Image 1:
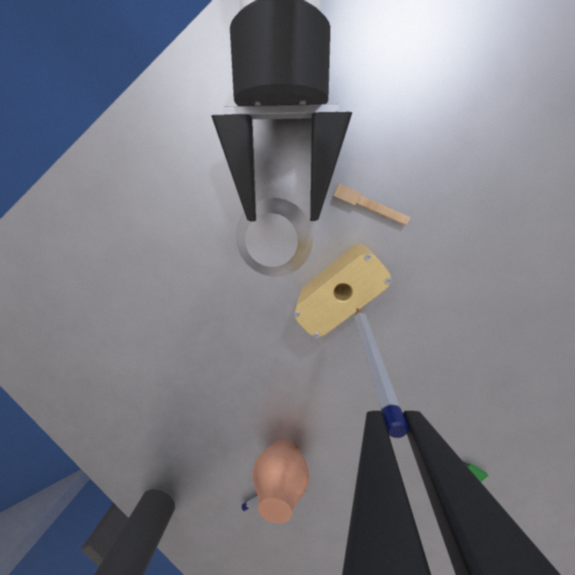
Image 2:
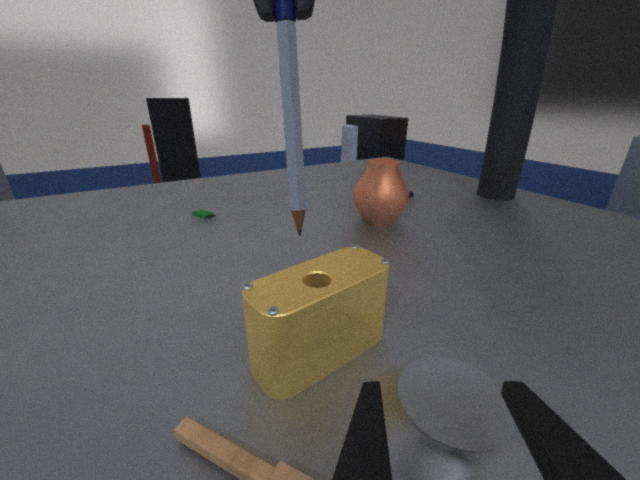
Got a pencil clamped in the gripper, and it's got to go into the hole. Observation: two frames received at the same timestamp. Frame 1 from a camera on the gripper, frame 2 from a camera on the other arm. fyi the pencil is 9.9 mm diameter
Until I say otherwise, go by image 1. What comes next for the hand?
Swing the pencil's tail end 8 deg toward the viewer, pivoting on its leading end. Move the pencil 8.4 mm to the left and 8.0 mm toward the viewer. Then guide it straight in.
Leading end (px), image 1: [357, 308]
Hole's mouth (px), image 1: [342, 292]
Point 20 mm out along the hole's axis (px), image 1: [344, 299]
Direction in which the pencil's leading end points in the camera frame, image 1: [0.07, -0.40, 0.91]
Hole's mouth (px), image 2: [317, 278]
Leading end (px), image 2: [299, 235]
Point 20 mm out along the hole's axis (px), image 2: [317, 247]
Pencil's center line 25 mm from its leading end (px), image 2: [297, 191]
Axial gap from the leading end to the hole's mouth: 24.7 mm
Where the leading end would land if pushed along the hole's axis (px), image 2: [300, 273]
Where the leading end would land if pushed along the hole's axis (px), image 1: [354, 298]
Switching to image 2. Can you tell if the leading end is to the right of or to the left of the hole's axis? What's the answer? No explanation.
Left
